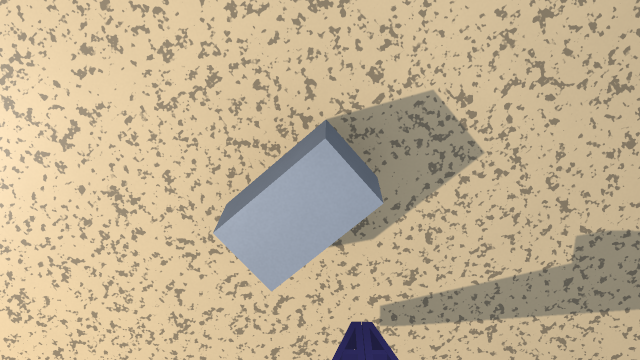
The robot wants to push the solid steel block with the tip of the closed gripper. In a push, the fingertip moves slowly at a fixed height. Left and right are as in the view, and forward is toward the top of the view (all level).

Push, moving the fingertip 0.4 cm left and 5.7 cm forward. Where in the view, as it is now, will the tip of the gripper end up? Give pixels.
(352, 159)

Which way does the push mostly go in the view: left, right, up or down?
up

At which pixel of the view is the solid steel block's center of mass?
(299, 203)

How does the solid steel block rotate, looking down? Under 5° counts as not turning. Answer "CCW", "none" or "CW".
CCW

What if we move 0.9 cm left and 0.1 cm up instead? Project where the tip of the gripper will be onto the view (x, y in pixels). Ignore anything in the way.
(332, 333)
